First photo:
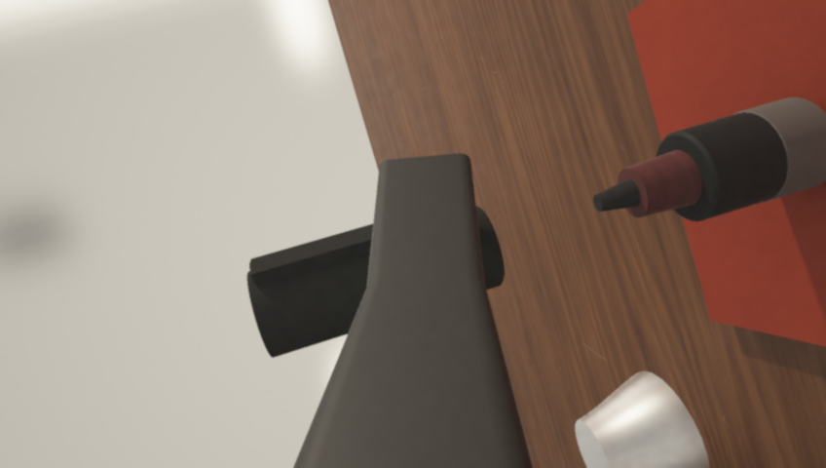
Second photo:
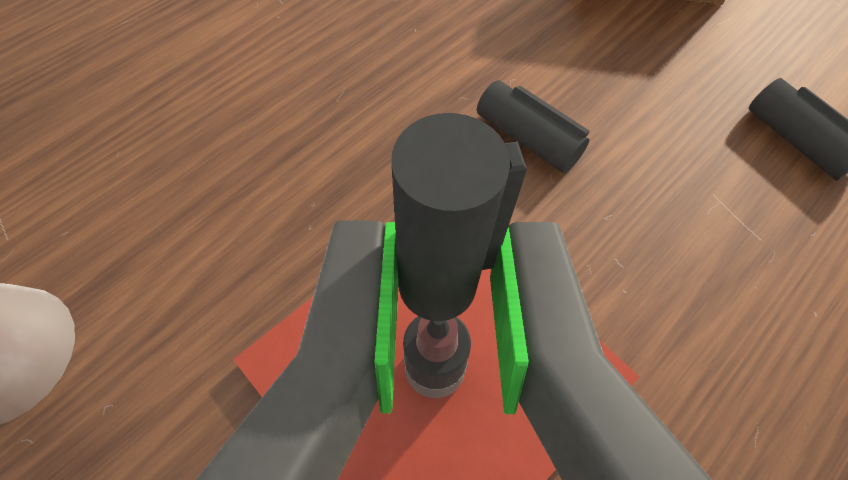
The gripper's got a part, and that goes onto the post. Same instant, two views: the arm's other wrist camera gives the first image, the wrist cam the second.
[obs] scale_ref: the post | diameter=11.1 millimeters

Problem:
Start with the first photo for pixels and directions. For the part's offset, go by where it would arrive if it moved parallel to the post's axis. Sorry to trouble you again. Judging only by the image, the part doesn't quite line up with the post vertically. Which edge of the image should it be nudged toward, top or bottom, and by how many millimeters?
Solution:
Top, 2 mm
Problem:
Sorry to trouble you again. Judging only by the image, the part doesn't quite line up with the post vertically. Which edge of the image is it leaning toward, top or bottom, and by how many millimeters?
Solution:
Bottom, 2 mm
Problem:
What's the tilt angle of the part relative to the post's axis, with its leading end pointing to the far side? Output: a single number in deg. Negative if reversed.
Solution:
1
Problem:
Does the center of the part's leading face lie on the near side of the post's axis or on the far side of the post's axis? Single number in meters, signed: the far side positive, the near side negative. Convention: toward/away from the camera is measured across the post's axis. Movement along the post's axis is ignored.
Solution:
0.000
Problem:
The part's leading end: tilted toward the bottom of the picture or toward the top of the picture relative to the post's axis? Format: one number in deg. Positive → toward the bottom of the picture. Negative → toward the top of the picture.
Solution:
0
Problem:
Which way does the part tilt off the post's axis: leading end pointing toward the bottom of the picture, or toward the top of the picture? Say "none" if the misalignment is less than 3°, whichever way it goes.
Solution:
none
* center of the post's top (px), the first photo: (597, 203)
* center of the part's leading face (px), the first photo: (487, 245)
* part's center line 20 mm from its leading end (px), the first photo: (385, 276)
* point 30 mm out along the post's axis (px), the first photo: (450, 247)
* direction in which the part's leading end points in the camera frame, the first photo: [0.95, -0.28, 0.15]
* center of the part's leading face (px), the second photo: (437, 284)
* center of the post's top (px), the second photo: (438, 318)
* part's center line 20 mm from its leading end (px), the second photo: (442, 238)
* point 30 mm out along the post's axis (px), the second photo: (443, 263)
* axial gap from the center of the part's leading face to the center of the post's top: 0.023 m
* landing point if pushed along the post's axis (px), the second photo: (435, 323)
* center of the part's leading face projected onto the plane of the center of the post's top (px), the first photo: (600, 211)
